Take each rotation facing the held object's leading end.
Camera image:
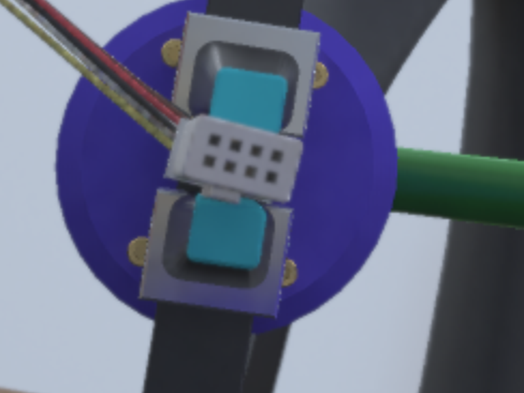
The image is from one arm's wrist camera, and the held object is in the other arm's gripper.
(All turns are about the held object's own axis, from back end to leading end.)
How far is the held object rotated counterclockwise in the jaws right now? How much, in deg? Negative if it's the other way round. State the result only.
-6

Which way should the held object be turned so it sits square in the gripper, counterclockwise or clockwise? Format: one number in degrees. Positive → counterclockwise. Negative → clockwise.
6
